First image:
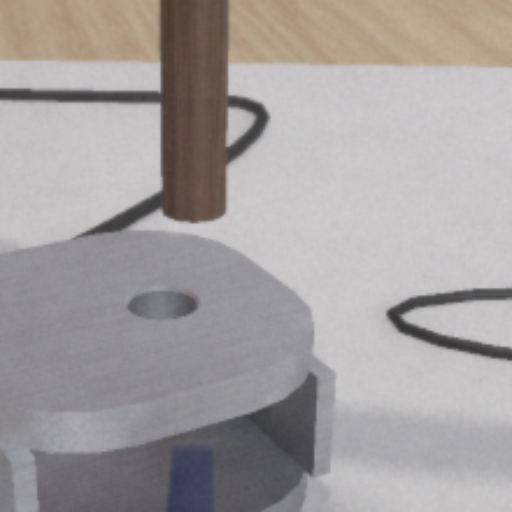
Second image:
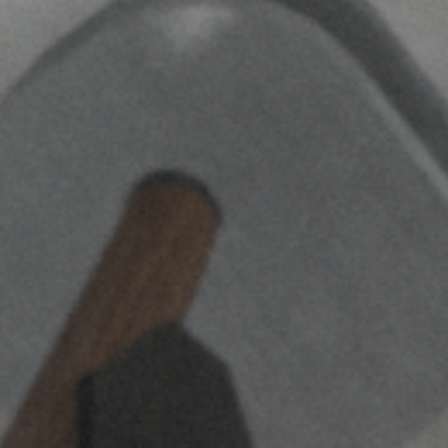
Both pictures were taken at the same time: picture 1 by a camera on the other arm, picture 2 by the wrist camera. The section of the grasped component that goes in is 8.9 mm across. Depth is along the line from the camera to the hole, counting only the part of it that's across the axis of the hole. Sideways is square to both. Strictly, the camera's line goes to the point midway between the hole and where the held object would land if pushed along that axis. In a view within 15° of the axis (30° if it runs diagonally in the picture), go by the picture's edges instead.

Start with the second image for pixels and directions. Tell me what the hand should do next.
Shift the grasped component 5.7 mm to the far side. Then guide it straight in.
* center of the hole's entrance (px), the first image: (162, 302)
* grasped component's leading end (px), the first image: (193, 210)
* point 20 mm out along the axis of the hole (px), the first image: (160, 172)
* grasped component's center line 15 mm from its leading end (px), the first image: (194, 104)
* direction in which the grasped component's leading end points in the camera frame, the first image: [-0.01, 0.90, 0.43]
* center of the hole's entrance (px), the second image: (170, 220)
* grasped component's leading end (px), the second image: (169, 229)
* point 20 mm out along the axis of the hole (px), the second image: (134, 297)
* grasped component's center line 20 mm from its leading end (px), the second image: (129, 315)
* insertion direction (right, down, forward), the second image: [0.13, -0.27, 0.96]
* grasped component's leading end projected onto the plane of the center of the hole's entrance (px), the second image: (195, 173)
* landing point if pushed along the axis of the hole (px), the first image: (193, 312)
